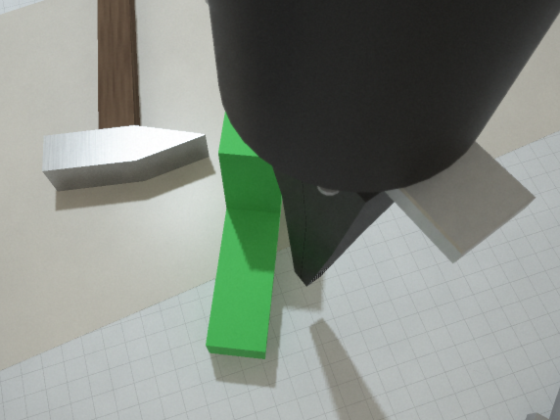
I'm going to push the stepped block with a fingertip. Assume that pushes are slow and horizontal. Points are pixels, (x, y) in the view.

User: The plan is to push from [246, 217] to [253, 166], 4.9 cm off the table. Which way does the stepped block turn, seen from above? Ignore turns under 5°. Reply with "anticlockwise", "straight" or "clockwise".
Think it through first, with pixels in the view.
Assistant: In the view, it goes mostly up.
The center of mass is at [250, 223]. Projected to the push's height, it's at [249, 198].
The push's line passes through the center of mass.
Pushing up, through the center of mass, slides it with almost no turn.
Answer: straight
